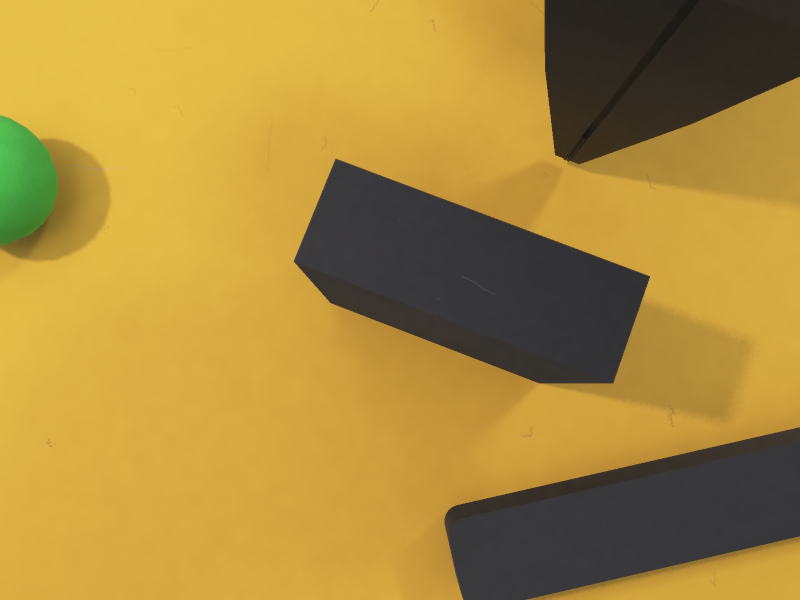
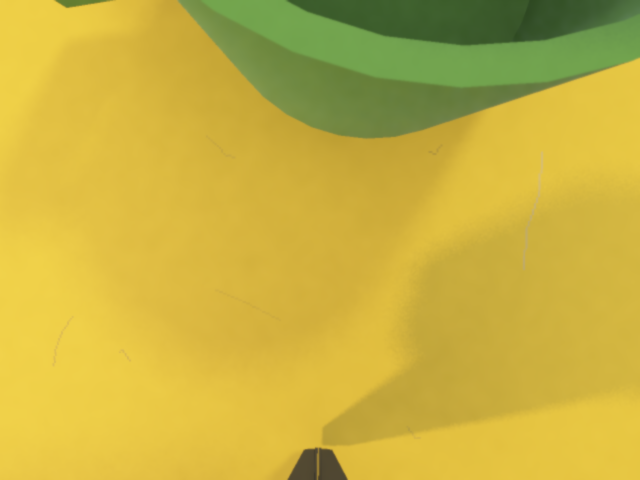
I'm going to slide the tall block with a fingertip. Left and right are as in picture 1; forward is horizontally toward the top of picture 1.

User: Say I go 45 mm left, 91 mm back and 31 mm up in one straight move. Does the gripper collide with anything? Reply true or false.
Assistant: true
